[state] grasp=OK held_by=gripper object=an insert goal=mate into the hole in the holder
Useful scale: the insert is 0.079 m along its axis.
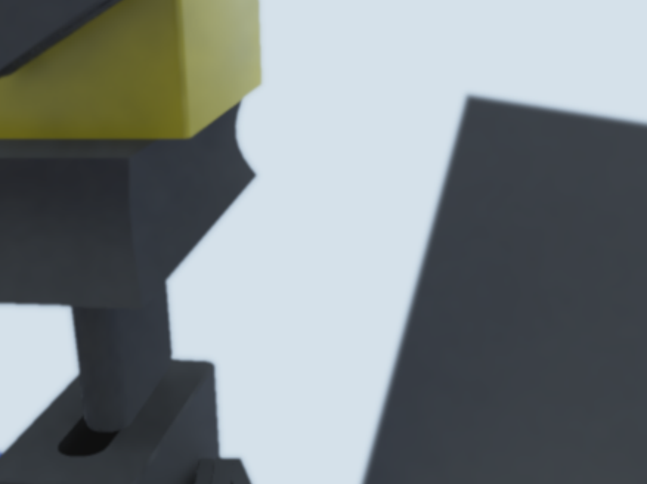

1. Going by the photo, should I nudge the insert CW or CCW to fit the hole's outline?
Nudge it 2° CW.
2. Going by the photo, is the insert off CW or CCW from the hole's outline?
It's off 2° CCW.
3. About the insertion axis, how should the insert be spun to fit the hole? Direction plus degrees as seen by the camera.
CW 2°
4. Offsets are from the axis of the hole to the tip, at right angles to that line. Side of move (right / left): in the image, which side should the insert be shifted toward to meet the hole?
Left
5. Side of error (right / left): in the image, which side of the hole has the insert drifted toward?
Right
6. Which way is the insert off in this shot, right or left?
It's off to the right.
